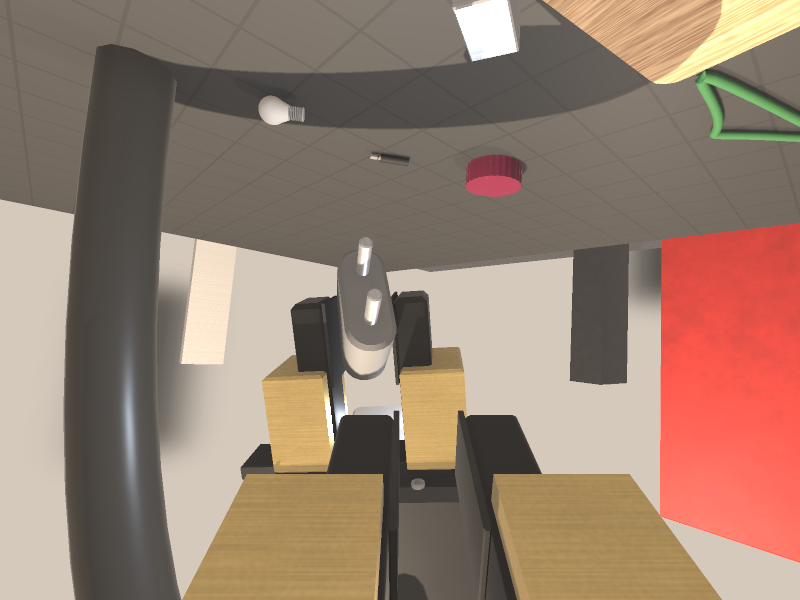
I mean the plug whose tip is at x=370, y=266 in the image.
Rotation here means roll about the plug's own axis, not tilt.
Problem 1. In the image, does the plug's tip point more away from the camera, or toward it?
toward

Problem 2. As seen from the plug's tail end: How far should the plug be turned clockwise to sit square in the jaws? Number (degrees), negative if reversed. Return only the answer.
-10

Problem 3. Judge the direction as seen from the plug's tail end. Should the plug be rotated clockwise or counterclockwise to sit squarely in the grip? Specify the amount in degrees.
counterclockwise, 10 deg

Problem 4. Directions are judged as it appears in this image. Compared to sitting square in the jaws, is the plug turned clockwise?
no
